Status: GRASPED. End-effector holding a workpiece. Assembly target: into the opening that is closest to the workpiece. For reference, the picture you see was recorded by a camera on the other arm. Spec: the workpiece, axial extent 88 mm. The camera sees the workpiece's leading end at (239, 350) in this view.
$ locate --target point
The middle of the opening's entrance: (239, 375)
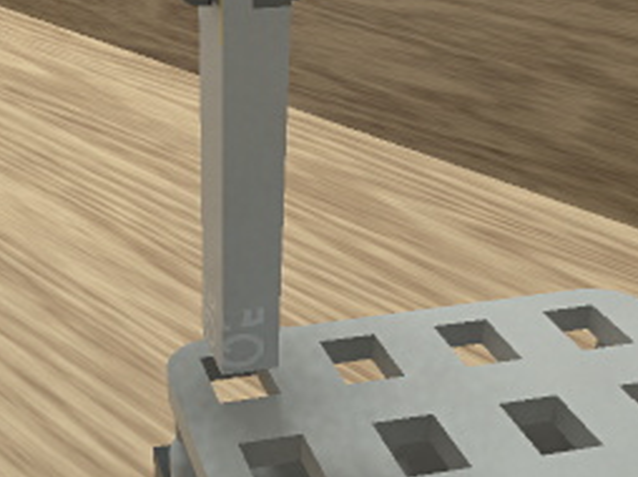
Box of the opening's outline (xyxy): [199, 350, 281, 402]
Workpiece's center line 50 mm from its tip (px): (241, 131)
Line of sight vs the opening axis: 57°
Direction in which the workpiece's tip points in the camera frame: [0.00, 0.83, 0.56]
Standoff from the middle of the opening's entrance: 6.5 mm
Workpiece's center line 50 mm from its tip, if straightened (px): (242, 131)
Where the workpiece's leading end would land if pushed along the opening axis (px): (239, 375)

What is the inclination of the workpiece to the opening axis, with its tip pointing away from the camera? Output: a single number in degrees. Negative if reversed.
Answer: 0

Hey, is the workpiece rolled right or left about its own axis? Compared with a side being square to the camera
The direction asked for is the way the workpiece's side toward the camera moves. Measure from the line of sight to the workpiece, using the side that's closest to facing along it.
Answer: Right
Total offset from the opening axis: 0.0 mm
